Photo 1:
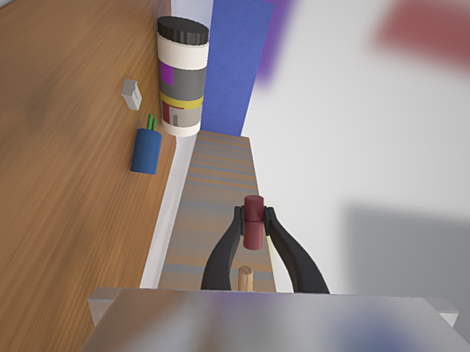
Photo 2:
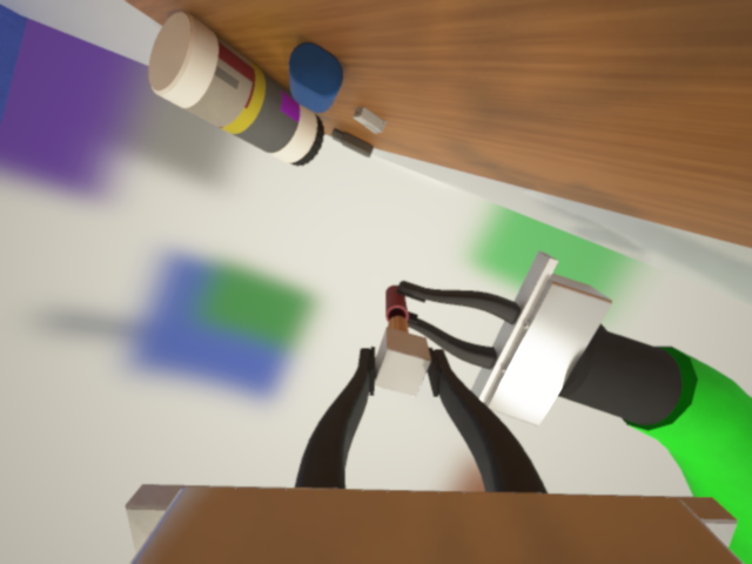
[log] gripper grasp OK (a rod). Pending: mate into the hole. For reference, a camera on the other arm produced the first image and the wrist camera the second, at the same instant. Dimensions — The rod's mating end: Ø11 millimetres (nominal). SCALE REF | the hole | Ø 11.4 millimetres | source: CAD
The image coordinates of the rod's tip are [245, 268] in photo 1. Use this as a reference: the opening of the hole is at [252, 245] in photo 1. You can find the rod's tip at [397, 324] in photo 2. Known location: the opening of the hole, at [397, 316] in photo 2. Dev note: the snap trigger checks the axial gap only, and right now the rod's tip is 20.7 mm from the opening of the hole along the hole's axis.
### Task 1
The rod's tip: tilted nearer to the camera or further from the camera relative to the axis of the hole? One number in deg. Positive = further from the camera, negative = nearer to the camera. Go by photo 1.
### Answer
-1
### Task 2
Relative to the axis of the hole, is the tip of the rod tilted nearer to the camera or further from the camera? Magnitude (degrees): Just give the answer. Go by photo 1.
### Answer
1 degree nearer
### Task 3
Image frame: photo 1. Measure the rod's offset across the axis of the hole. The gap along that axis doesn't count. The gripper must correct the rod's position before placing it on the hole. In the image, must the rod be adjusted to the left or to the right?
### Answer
To the right
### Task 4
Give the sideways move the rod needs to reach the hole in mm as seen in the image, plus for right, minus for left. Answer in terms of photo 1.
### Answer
+4.8 mm
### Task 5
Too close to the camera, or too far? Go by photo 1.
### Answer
Too far.
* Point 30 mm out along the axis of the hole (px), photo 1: [251, 281]
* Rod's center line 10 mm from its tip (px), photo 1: [245, 280]
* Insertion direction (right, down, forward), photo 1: [0.01, -0.99, -0.17]
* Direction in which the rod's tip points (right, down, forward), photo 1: [0.03, -0.98, -0.18]
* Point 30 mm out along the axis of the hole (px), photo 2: [399, 341]
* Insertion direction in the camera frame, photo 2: [0.02, -0.35, 0.94]
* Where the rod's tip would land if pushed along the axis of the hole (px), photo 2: [396, 308]
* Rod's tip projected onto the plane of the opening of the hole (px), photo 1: [246, 243]
